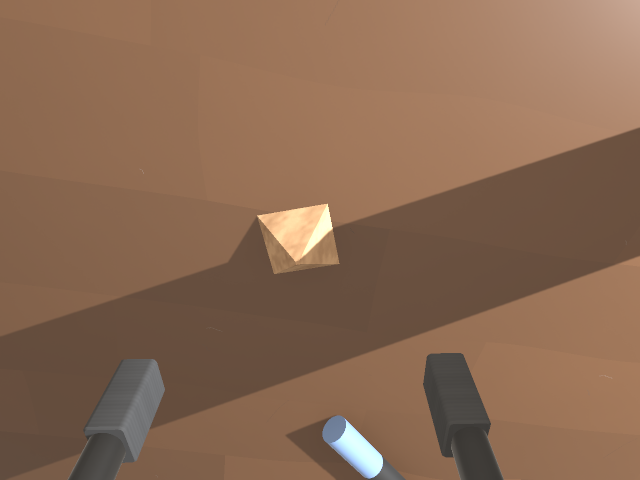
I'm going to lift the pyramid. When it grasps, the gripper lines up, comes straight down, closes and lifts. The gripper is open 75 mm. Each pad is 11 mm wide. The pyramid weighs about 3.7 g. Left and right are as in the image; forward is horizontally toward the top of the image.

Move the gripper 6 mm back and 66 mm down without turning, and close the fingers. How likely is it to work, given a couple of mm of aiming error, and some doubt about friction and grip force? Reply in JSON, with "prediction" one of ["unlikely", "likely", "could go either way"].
{"prediction": "unlikely"}
